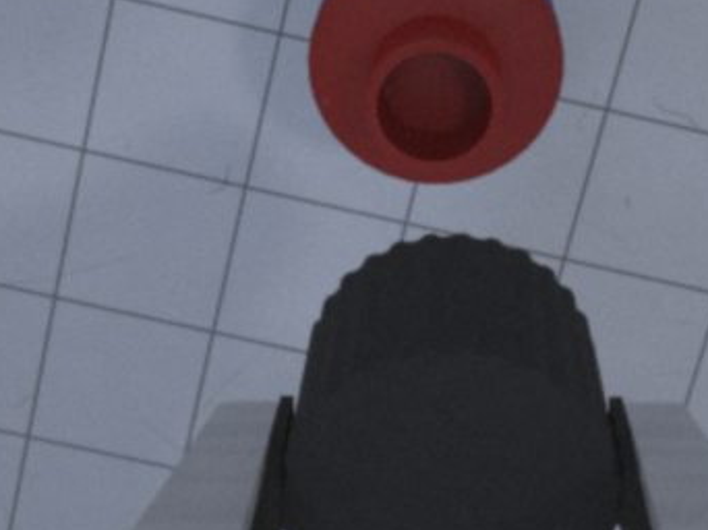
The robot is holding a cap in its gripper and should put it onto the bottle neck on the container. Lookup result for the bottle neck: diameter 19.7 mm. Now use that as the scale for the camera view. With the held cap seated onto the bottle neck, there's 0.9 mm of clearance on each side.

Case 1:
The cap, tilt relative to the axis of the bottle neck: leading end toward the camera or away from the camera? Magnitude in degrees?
0°
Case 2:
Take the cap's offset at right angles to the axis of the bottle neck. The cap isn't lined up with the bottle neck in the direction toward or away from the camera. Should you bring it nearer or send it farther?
Nearer
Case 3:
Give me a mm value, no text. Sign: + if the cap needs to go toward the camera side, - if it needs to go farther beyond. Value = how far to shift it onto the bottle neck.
4.1
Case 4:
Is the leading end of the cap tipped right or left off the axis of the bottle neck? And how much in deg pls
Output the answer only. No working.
0°
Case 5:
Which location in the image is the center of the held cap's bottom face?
(451, 365)
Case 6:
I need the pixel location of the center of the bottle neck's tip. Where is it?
(434, 107)
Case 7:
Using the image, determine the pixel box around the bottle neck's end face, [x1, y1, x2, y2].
[363, 39, 505, 173]
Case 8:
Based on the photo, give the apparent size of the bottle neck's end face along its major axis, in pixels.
142
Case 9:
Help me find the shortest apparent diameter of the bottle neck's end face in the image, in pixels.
133
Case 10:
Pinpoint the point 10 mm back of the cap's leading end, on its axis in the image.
(451, 429)
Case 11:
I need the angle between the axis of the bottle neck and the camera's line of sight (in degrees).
21
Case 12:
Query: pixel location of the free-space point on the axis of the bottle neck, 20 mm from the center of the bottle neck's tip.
(432, 165)
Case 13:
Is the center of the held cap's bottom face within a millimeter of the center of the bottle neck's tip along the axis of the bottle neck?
No
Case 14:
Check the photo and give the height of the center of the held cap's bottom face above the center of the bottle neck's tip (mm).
57.8
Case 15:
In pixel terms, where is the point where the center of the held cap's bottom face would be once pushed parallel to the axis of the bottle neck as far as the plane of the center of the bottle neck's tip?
(451, 135)
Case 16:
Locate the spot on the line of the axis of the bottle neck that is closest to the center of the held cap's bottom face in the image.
(425, 326)
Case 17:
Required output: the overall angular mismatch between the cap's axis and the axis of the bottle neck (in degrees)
0
